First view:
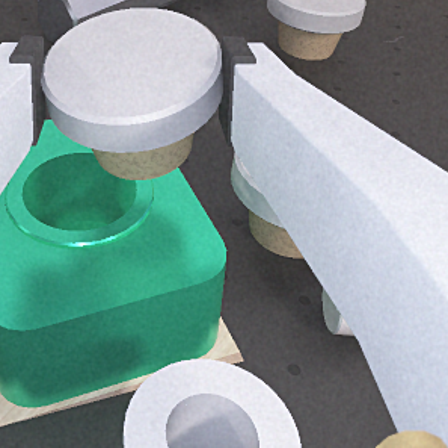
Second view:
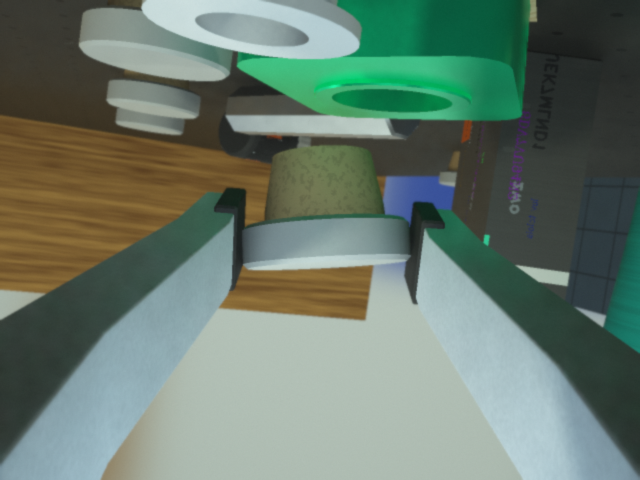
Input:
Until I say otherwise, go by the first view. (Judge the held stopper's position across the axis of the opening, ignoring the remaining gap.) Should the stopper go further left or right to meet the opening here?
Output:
left

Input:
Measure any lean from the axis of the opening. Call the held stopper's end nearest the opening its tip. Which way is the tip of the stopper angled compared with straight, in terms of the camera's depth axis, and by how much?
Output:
Away from the camera, 6°

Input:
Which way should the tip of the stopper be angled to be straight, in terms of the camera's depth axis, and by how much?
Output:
Toward the camera, 6°

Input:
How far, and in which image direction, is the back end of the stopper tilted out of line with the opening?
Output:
7° to the left

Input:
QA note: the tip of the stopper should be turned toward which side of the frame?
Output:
Left
